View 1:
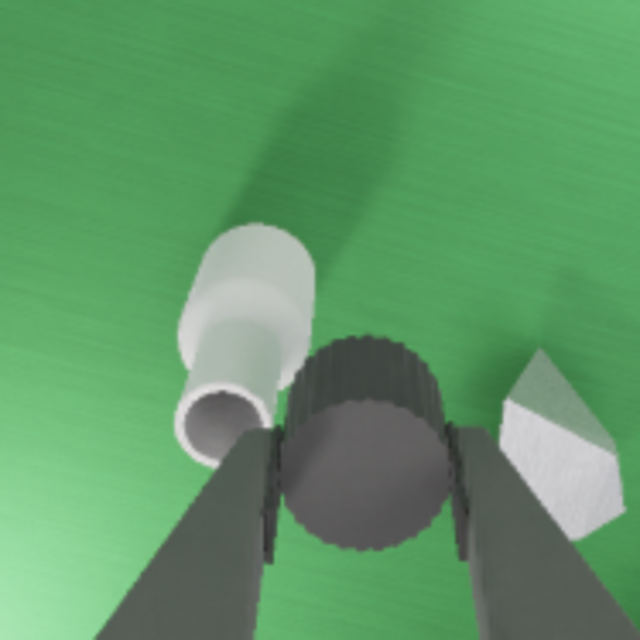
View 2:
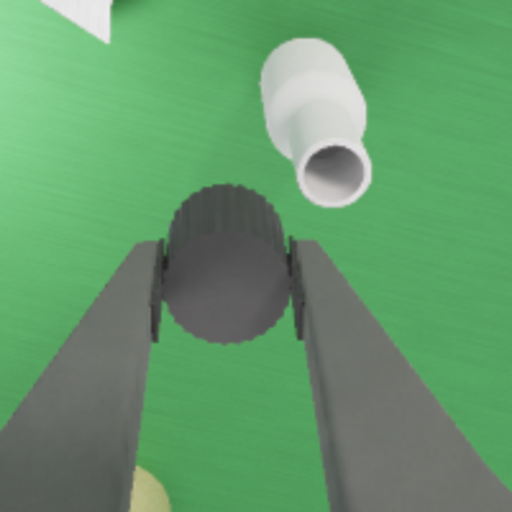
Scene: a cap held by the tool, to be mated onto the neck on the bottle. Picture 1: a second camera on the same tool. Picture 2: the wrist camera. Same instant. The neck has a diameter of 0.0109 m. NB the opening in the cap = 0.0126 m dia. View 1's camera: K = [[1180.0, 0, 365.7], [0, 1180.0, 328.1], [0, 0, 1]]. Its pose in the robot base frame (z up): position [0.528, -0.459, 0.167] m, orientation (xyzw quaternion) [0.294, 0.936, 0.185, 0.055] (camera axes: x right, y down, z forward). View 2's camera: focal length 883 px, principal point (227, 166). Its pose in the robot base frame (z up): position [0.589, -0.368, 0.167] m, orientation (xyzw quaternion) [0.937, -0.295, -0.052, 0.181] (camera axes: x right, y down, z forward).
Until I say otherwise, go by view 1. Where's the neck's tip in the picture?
(223, 426)

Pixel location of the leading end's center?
(364, 405)

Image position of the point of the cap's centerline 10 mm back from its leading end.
(364, 451)

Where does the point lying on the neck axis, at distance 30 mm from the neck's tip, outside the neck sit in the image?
(187, 581)

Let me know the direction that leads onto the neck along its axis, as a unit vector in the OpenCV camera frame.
[-0.01, -0.38, 0.93]

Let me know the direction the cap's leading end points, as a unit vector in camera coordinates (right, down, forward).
[0.00, -0.39, 0.92]

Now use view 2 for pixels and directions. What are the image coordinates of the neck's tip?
(334, 173)

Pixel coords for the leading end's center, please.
(226, 236)

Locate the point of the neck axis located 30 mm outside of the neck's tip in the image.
(365, 273)

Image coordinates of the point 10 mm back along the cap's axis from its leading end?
(226, 270)

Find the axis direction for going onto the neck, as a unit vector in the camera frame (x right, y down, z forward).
[-0.01, -0.37, 0.93]

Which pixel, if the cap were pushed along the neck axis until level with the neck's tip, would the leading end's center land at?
(225, 213)

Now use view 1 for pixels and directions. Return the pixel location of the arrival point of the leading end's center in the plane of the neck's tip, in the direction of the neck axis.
(364, 375)

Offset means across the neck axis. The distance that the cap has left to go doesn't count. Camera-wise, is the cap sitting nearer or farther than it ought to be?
nearer

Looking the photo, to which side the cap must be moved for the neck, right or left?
Left

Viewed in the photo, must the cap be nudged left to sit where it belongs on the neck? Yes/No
Yes

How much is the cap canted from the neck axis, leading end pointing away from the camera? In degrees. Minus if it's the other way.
0

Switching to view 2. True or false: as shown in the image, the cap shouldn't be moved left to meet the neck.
True

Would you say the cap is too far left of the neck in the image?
Yes
